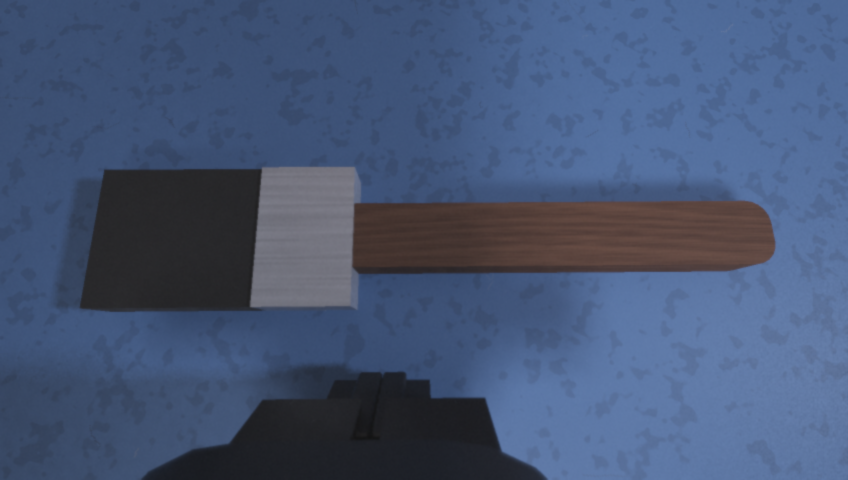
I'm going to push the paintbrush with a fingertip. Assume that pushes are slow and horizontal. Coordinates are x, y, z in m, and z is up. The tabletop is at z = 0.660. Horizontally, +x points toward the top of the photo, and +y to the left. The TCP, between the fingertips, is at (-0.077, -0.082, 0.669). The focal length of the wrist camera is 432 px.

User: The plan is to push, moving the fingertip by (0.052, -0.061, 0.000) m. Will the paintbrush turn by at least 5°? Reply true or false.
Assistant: true

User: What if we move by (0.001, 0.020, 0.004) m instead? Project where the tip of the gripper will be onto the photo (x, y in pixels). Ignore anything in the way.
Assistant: (303, 413)

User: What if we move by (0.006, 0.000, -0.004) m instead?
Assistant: (385, 391)

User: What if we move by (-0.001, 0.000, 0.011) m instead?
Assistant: (379, 428)
